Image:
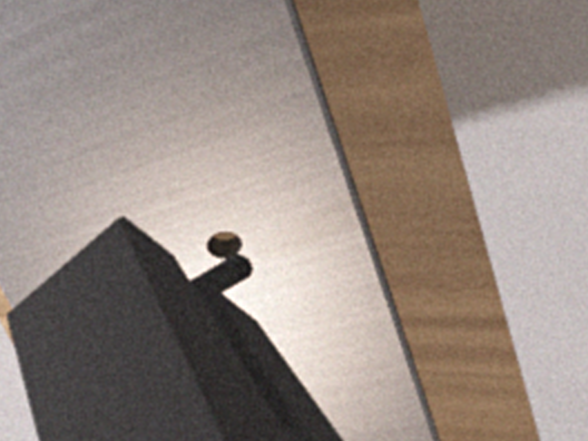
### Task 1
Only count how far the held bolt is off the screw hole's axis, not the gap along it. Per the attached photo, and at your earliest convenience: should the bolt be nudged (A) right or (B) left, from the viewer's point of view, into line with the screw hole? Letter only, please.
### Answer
B
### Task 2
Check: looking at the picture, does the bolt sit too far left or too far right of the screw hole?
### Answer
Too far right
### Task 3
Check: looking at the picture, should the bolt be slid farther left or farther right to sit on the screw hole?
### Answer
Farther left
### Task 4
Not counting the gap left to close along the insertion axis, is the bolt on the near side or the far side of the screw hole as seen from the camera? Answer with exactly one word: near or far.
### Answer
far
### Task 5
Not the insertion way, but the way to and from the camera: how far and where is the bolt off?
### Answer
1.5 mm too far from the camera
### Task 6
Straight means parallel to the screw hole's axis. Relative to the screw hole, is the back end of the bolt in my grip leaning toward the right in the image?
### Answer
No
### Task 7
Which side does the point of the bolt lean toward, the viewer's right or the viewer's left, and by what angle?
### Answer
The viewer's right, 31°
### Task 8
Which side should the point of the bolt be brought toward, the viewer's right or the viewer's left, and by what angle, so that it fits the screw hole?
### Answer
The viewer's left, 31°
